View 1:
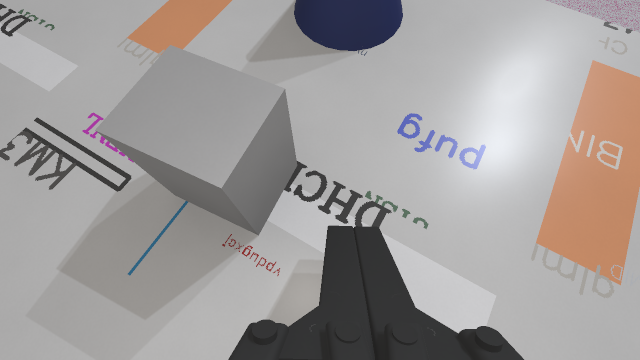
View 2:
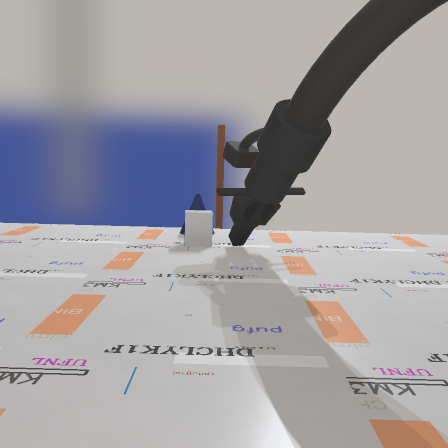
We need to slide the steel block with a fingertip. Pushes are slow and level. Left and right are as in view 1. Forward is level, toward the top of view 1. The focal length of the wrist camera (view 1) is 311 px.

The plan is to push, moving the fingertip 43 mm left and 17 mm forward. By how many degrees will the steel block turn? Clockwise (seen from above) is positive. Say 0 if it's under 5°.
29

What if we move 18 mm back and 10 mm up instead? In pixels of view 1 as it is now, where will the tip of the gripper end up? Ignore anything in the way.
(357, 310)

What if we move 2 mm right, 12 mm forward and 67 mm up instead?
(400, 96)

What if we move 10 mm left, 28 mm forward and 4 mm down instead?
(323, 182)
